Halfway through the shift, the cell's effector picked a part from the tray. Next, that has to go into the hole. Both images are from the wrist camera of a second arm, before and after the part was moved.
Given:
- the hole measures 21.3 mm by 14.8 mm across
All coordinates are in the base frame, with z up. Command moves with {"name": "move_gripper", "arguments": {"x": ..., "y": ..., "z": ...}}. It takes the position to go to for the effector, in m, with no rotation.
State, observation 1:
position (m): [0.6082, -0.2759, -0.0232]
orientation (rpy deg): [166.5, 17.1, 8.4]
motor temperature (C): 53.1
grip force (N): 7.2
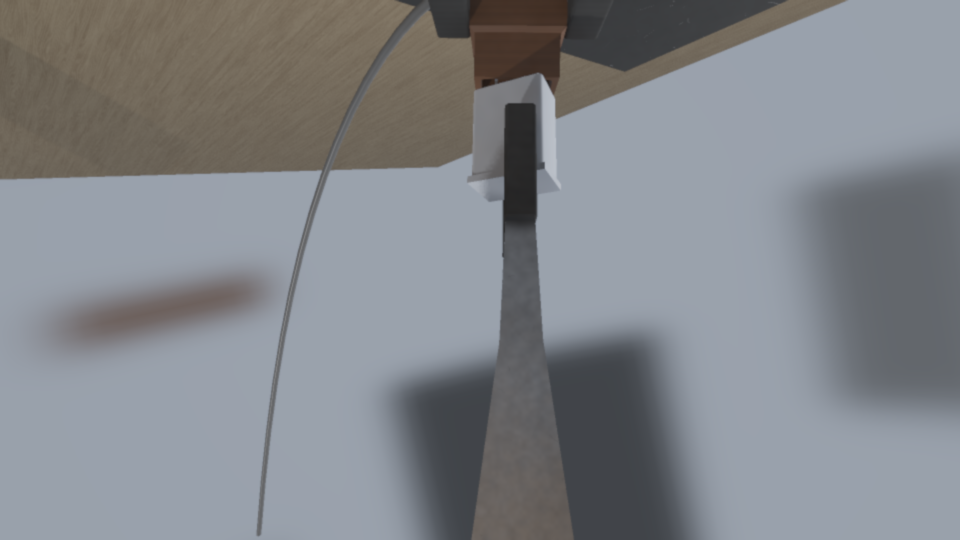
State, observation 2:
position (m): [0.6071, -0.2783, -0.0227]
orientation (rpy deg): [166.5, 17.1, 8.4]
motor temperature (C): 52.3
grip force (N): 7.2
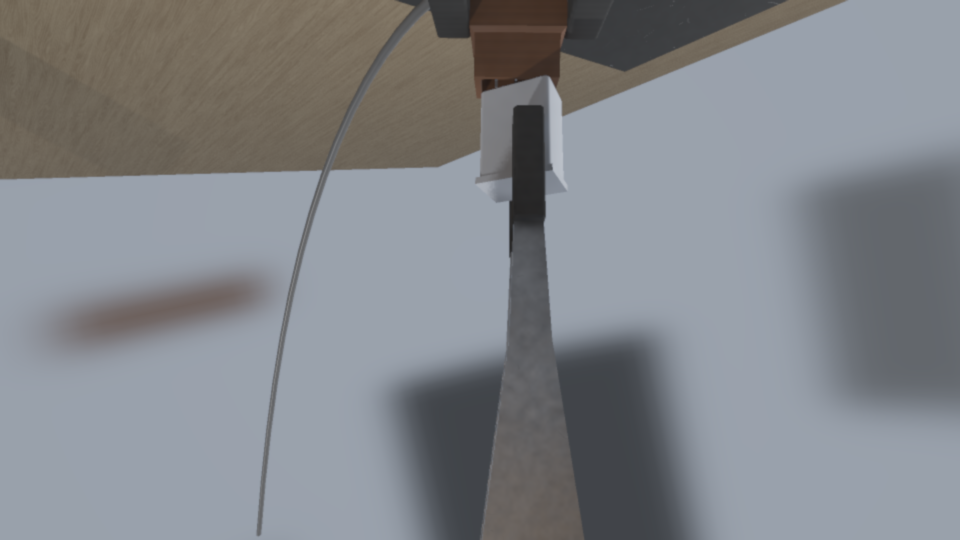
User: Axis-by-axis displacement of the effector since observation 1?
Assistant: [-0.0011, -0.0024, 0.0005]

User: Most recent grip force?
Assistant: 7.2 N
